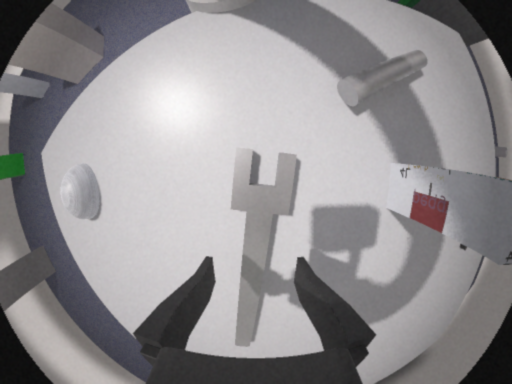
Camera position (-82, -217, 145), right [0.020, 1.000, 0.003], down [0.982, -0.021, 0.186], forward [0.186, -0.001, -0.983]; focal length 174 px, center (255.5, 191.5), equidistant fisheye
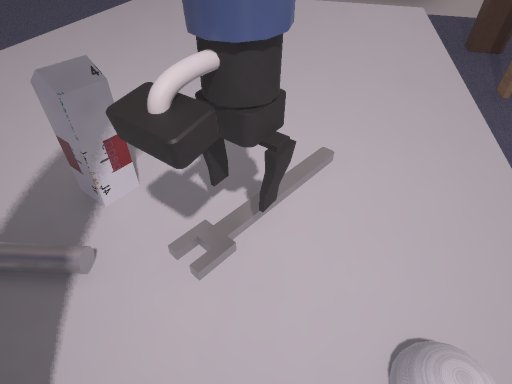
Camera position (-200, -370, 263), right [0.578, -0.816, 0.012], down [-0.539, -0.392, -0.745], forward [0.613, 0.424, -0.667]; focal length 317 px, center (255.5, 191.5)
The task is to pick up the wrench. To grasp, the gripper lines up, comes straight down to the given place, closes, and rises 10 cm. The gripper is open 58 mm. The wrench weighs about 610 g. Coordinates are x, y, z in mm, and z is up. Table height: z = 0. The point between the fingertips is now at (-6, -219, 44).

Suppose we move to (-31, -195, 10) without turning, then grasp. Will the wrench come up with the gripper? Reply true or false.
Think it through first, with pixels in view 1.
Open fingertips: (248, 221) and (316, 220)
Their height above the table: 10 mm
Way in: a finger hits the wrench at (247, 208).
Answer: false

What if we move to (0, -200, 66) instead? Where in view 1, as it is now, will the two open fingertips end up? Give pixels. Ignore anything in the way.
(238, 298) and (328, 293)

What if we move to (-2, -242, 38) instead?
(189, 267) and (264, 271)

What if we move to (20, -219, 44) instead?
(218, 295) and (292, 295)

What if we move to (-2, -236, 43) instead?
(194, 272) and (272, 275)

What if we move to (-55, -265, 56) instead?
(136, 209) and (222, 213)
